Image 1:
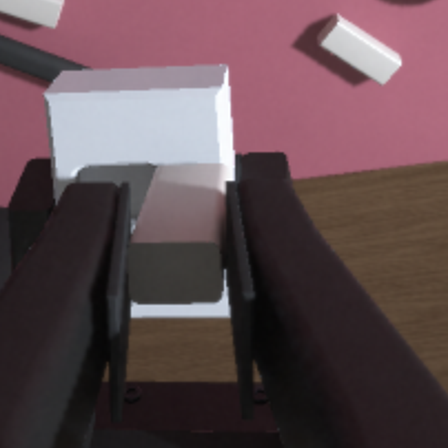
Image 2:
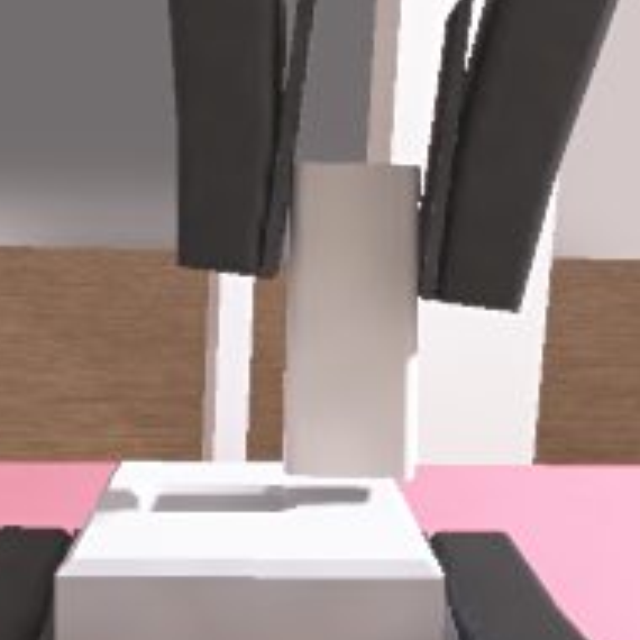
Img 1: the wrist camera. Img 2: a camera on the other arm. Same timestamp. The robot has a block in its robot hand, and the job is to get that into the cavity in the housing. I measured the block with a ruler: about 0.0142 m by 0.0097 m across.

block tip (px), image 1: (193, 188)
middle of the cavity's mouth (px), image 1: (118, 197)
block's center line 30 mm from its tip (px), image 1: (176, 261)
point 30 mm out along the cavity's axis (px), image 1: (83, 281)
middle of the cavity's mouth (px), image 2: (211, 497)
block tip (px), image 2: (347, 472)
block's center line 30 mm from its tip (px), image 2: (353, 203)
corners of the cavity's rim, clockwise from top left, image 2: (138, 484), (288, 485), (291, 511), (128, 509)
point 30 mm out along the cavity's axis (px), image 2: (214, 222)
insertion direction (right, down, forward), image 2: [-0.01, 1.00, -0.01]
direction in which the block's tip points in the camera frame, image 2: [-0.03, 1.00, -0.07]
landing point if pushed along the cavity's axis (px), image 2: (347, 493)
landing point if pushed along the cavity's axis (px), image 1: (194, 183)
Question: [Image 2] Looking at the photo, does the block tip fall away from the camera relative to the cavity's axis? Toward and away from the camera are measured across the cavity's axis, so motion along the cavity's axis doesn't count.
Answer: yes
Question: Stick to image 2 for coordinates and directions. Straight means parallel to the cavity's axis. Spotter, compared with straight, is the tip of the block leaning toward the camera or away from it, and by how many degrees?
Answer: Toward the camera, 4°
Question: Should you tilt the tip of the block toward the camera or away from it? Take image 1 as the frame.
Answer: toward
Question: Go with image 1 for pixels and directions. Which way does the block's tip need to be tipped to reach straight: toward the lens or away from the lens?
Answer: Toward the lens, by 4°.
